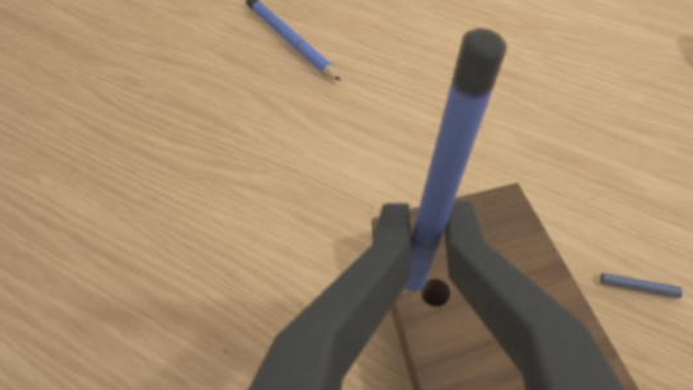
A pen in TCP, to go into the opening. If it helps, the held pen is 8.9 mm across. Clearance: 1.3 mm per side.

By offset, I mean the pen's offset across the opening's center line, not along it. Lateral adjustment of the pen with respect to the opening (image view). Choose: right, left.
Right

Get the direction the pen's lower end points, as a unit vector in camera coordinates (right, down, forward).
[-0.15, 0.68, 0.72]

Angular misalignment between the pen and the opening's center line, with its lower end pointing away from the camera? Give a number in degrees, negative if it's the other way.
+1

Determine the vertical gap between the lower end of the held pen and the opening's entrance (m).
0.0016

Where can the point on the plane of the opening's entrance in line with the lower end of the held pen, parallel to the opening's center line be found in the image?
[408, 297]

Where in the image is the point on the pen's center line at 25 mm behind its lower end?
[418, 264]

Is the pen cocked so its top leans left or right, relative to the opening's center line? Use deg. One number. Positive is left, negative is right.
-6

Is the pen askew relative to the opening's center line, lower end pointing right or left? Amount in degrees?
6° left

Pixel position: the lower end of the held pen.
[408, 295]

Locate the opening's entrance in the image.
[435, 292]

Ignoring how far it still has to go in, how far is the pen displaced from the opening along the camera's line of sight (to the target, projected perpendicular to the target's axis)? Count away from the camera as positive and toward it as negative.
-3.1 mm

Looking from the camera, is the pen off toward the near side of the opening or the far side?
Near side

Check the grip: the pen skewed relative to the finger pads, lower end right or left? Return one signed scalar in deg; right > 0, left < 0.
-10
